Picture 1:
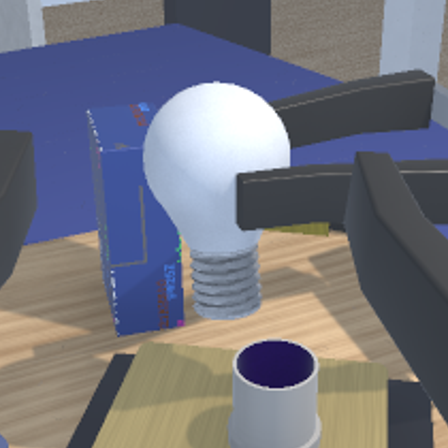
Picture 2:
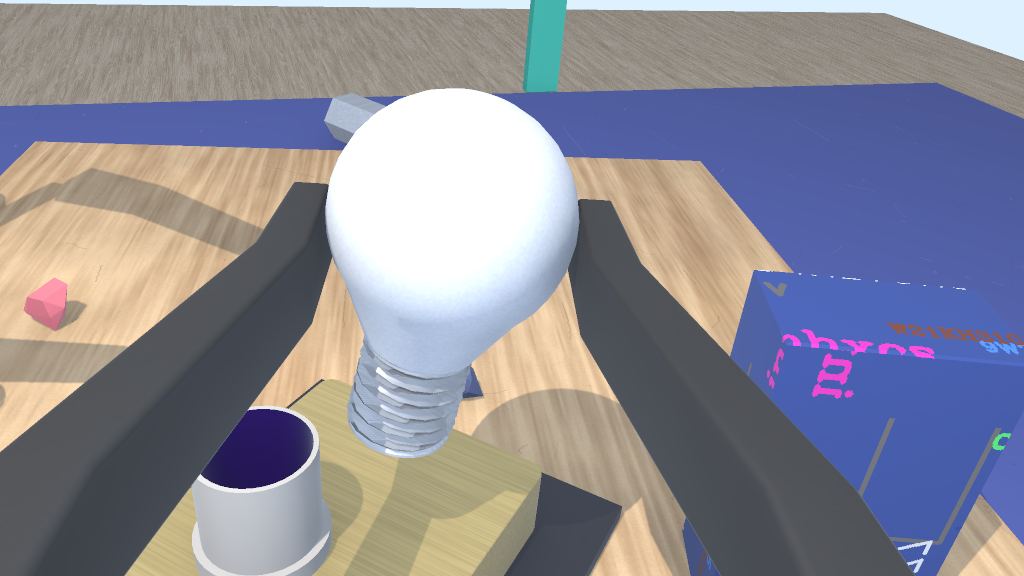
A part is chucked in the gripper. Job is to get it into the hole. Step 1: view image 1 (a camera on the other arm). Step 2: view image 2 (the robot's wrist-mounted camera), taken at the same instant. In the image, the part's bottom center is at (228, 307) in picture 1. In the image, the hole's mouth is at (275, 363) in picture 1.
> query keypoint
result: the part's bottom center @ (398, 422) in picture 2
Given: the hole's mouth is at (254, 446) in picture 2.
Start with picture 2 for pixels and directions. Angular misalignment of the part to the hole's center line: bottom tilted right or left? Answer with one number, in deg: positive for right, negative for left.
-10.5
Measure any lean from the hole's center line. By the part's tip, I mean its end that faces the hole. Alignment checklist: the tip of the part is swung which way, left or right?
left
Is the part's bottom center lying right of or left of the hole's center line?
Right
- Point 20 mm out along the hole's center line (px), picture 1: (276, 314)
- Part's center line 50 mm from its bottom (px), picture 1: (218, 177)
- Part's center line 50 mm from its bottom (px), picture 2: (445, 246)
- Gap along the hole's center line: 4 mm
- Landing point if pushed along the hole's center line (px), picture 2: (398, 434)
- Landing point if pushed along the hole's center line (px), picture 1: (228, 316)
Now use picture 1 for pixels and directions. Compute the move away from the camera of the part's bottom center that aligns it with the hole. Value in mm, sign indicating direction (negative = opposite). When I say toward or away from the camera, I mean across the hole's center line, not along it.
-29
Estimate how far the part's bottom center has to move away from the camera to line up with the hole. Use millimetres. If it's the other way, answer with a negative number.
-29
